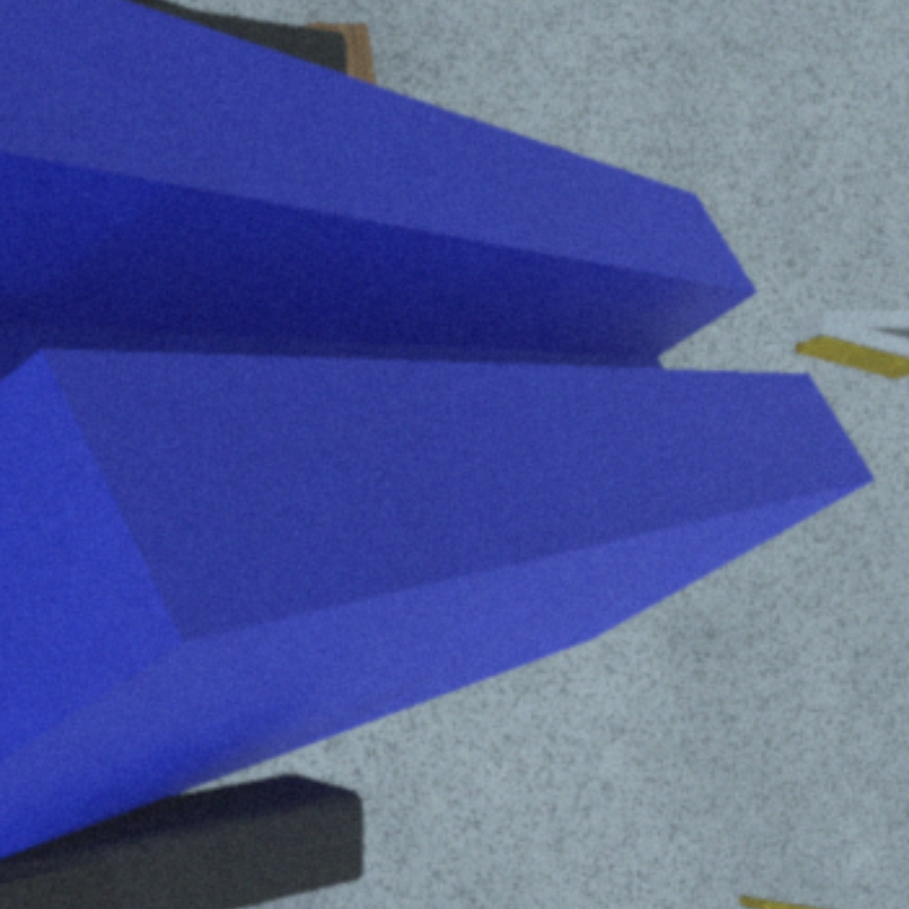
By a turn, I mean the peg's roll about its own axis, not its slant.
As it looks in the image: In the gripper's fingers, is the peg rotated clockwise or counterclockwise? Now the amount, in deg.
counterclockwise, 30 degrees

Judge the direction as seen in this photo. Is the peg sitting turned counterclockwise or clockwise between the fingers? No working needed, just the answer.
counterclockwise

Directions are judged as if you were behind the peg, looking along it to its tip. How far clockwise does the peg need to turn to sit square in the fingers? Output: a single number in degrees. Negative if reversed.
30
